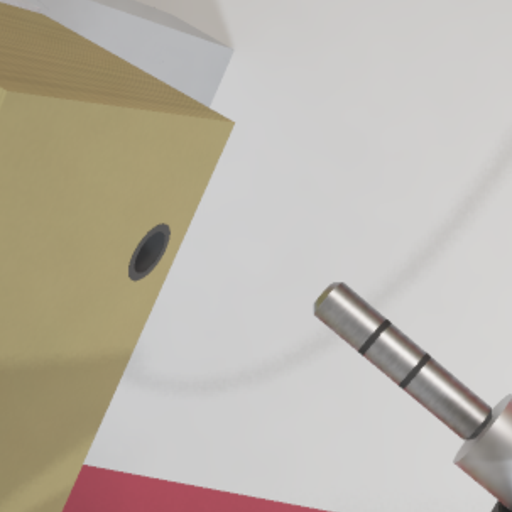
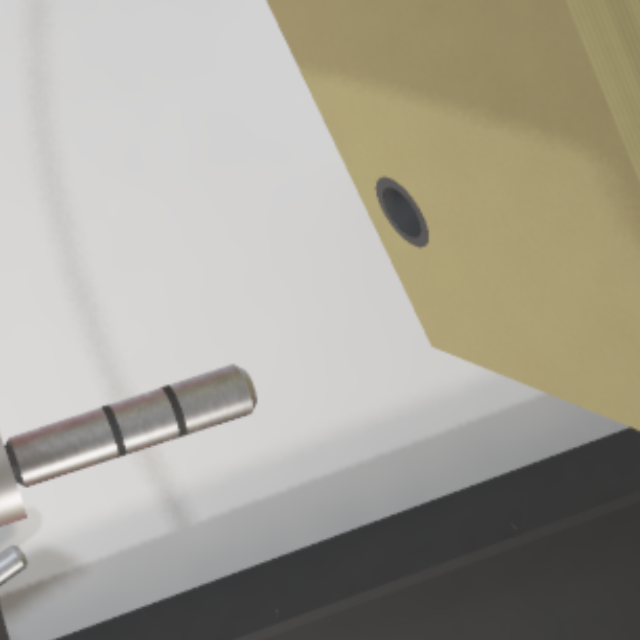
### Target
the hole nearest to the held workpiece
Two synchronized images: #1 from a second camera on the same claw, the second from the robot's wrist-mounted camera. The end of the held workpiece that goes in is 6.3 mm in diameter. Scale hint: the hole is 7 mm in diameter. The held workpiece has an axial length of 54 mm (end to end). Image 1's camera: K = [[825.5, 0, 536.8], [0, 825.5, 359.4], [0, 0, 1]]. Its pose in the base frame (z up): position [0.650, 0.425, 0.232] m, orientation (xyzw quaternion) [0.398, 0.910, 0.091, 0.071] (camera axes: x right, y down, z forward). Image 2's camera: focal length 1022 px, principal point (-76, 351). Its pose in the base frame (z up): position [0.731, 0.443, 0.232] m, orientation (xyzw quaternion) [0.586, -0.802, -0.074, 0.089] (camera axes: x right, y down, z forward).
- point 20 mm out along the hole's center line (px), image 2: (253, 298)
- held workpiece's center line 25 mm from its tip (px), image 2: (49, 451)
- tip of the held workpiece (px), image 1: (323, 294)
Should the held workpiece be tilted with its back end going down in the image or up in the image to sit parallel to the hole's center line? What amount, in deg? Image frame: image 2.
down, 12°
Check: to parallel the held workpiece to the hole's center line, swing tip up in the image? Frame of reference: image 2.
yes
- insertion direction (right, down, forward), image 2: [0.86, -0.51, -0.07]
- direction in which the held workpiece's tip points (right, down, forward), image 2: [0.95, -0.32, -0.04]
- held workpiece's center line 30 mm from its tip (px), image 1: (482, 427)
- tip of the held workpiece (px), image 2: (249, 386)
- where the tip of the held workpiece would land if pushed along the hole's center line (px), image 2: (444, 275)
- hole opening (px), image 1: (149, 252)
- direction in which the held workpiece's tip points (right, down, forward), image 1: [-0.75, -0.65, -0.12]
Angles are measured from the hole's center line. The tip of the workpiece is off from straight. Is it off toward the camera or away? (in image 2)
away
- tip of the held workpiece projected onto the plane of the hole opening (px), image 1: (160, 203)
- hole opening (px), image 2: (401, 212)
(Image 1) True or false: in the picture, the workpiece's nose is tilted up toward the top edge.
True
